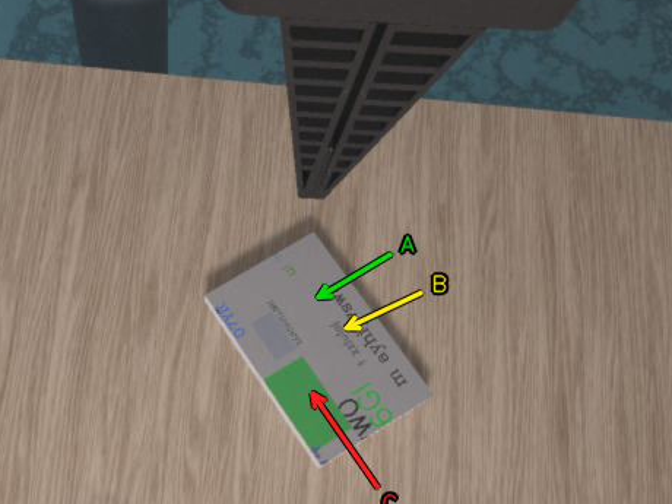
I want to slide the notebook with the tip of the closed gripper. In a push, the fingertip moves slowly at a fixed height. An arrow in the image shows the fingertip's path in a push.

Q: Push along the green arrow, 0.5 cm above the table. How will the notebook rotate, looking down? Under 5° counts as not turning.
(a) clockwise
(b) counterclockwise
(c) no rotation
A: b
